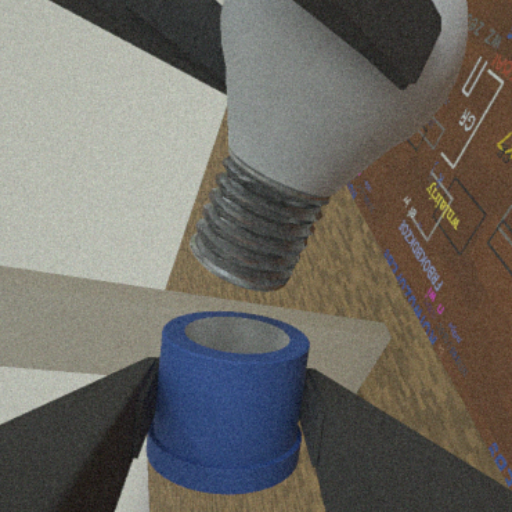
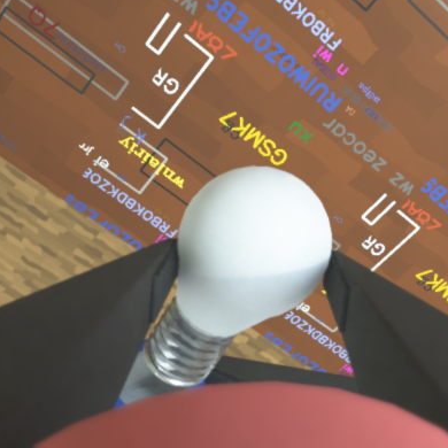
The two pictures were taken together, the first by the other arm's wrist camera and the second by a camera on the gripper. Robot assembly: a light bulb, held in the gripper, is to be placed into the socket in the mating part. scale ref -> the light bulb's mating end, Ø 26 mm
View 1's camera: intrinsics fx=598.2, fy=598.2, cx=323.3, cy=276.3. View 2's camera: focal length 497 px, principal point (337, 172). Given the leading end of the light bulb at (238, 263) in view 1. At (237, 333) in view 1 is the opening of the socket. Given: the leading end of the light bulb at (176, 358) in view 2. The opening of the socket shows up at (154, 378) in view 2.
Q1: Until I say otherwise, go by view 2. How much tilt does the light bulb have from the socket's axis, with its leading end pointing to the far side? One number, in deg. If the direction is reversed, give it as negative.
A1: -9

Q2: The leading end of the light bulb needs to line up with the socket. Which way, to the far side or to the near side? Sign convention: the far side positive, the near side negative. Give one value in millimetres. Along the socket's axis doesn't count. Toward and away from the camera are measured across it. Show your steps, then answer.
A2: View 2: leading end at (176, 358), socket at (154, 378)
View 1: leading end at (238, 263), socket at (237, 333)
Let g be the gap along the axis, d the offset away from view 2's camera, and s the offset to the right in view 2
s ≈ 6.4 mm
In view 2 it looks 7.0 mm out along the axis: 0.56 g + 0.83 d - 0.02 s = 7.0
In view 1 it looks 16.8 mm out along the axis: 0.94 g + 0.16 d - 0.3 s = 16.8
Solving: g = 20.8 mm, d = -5.5 mm
So: 5.5

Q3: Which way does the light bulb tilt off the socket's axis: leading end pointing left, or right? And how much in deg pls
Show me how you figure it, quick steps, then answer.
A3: Leading end at (176, 358)
50 mm back along its center line: (246, 255)
If it were straight, that would be at (197, 257)
The difference has a component of 49.5 px right
At about 3.16 px/mm, that's 49.5 / 3.16 = 15.7 mm
Its back end leans asin(15.7 / 50) = 18° that way, so its leading end points left
So: Left, 18°

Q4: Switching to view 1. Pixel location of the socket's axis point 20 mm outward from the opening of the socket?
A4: (246, 259)

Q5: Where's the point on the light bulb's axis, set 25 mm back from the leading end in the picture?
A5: (281, 170)

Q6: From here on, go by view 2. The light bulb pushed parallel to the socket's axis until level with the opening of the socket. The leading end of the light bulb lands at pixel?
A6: (169, 392)

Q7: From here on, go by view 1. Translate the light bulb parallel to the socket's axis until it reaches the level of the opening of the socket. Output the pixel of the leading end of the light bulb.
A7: (229, 344)
